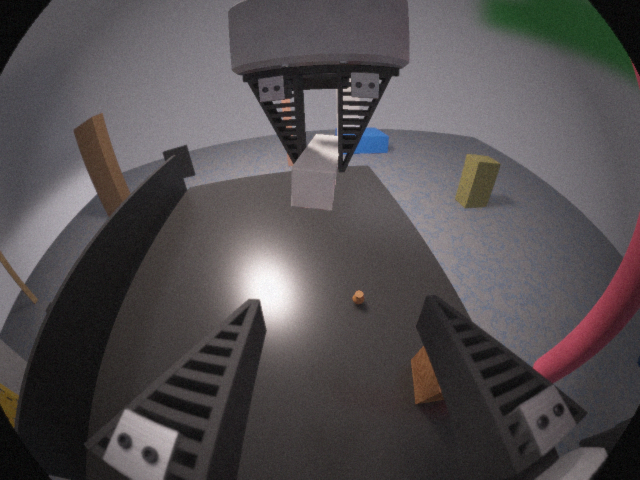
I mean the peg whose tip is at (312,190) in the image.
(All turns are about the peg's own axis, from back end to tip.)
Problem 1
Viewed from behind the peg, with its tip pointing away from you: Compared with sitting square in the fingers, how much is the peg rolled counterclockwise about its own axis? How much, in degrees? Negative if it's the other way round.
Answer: 6

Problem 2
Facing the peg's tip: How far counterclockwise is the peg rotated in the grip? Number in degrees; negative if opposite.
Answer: -6
